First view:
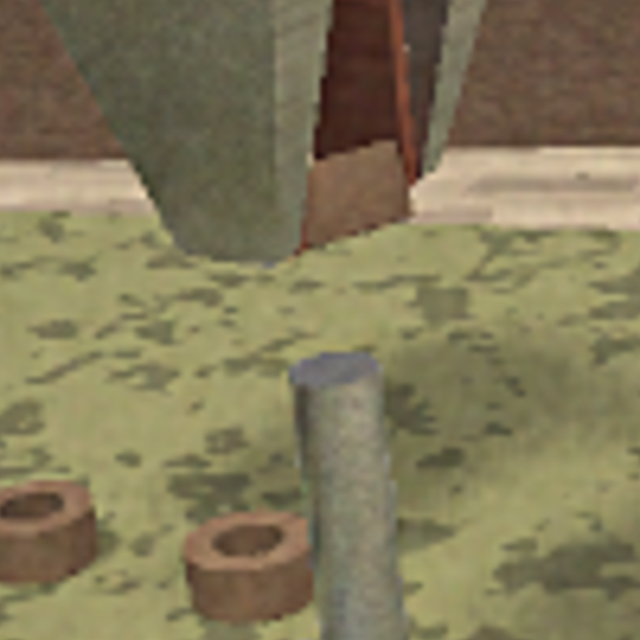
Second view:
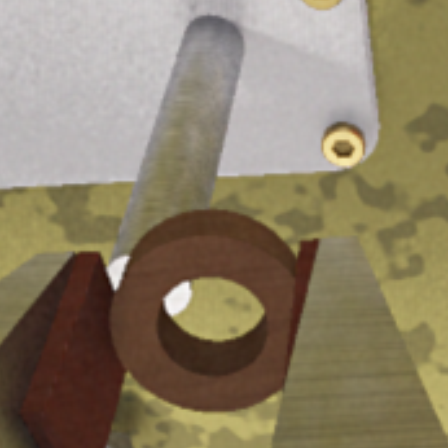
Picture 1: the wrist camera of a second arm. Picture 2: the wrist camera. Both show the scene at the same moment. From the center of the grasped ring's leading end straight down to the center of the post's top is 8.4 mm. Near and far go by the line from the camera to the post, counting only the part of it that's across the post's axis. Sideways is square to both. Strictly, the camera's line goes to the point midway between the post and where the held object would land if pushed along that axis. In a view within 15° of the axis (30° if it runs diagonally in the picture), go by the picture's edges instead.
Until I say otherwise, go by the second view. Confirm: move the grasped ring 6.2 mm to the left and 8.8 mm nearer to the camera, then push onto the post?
No. That move goes the wrong way. Swing the grasped ring's rear end 20.0° further from the camera, pivoting on its leading end. Move the grasped ring 6.2 mm to the left and 8.8 mm further from the camera. Then guide it straight on.
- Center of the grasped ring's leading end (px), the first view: (330,241)
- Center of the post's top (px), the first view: (333,368)
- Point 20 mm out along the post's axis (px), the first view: (309,158)
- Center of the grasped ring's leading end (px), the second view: (216,294)
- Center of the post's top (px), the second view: (147,287)
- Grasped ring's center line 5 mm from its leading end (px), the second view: (214,316)
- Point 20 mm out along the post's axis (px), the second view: (105,438)
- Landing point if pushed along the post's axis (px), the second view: (227,237)
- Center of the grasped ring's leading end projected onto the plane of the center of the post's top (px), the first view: (340,324)
